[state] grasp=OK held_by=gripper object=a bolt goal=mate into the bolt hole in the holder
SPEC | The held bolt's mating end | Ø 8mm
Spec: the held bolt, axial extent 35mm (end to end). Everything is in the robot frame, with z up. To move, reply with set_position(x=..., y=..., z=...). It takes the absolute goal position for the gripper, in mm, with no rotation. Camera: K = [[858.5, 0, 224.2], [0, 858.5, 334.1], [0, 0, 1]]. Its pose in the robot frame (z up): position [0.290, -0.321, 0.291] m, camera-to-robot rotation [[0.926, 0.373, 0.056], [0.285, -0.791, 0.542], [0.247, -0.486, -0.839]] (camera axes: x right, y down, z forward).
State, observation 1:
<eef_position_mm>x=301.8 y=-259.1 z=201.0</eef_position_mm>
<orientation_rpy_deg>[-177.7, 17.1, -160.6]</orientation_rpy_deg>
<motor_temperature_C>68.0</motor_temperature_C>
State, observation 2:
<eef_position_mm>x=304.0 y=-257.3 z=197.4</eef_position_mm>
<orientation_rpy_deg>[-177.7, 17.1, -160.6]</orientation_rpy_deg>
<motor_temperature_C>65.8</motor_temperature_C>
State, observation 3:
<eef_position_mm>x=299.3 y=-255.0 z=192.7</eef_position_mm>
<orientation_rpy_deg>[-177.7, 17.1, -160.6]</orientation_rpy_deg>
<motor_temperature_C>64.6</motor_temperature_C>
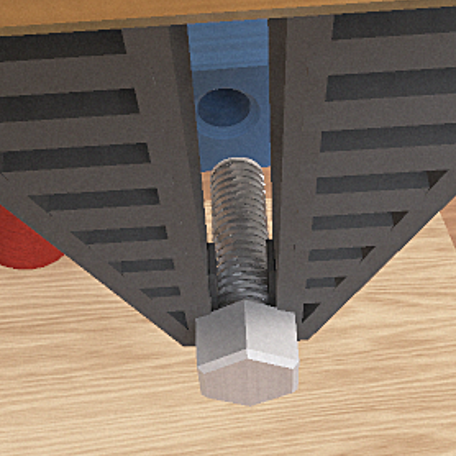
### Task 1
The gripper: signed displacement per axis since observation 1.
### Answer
x=-2.5 y=4.1 z=-8.3

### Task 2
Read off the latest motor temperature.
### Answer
64.6 C

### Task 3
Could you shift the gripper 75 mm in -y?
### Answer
set_position(x=299.3, y=-330.0, z=192.7)

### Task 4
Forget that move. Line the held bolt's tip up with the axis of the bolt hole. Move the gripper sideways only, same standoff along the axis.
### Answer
set_position(x=300.1, y=-254.8, z=186.6)
